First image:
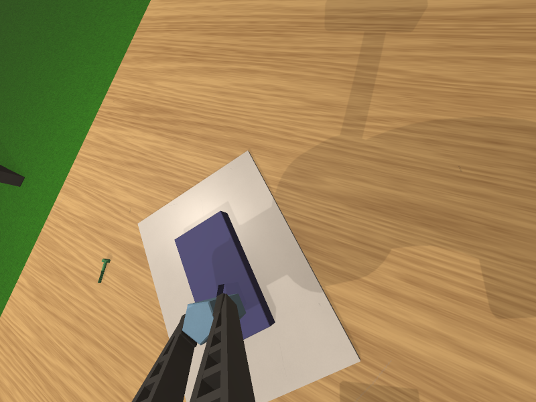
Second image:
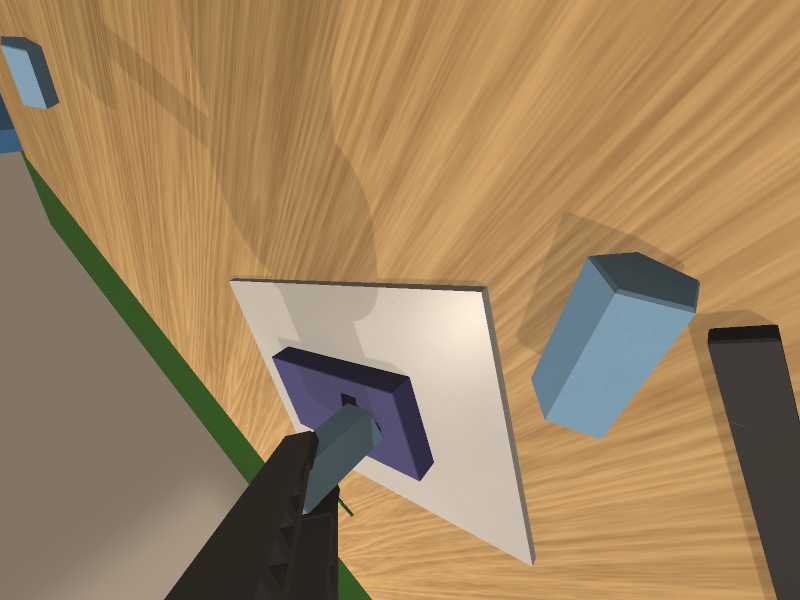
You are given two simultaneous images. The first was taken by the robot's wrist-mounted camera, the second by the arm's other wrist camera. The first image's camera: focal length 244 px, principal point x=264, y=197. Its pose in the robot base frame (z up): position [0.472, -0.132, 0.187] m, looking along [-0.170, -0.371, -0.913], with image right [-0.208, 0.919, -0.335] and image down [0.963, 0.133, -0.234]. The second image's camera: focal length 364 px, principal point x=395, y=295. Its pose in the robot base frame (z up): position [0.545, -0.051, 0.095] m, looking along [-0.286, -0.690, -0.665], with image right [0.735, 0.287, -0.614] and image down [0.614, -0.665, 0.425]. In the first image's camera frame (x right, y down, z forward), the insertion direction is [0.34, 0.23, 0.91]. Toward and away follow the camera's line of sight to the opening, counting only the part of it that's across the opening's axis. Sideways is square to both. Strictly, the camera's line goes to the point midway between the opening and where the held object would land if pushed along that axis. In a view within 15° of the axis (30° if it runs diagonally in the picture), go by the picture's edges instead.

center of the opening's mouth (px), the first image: x=229, y=299
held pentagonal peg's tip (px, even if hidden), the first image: x=231, y=308
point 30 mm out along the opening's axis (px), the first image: x=206, y=306
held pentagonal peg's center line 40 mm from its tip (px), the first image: x=201, y=320
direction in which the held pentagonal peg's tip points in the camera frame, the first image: [0.29, 0.26, 0.92]
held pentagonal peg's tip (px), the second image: x=364, y=423
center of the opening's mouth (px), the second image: x=359, y=415
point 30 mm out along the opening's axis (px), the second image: x=309, y=462
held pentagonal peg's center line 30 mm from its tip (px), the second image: x=312, y=470
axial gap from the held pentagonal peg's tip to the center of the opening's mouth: 3 mm
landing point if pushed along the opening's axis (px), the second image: x=368, y=419
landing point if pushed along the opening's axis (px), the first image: x=233, y=308
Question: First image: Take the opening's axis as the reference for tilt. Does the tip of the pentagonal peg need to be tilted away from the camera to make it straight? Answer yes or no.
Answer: no
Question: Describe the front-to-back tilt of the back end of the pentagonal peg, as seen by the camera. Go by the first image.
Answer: Leaning toward the camera
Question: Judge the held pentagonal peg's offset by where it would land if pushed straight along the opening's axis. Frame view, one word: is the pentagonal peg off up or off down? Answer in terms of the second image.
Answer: down
